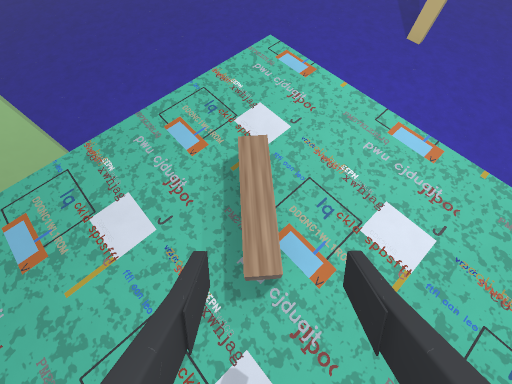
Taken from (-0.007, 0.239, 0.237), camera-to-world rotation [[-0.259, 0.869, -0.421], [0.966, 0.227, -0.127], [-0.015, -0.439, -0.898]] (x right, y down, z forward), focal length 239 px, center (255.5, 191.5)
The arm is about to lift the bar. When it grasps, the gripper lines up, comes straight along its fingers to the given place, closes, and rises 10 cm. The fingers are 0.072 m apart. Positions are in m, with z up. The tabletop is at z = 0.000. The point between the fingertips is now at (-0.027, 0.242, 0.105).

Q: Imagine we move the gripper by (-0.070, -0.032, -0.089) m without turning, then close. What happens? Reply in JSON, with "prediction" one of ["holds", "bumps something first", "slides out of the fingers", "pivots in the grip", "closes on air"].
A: {"prediction": "holds"}

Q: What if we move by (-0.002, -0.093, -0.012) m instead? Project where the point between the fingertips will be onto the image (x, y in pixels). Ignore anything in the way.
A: (130, 228)

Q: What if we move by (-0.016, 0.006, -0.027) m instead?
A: (288, 252)

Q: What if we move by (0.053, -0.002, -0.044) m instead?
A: (249, 366)
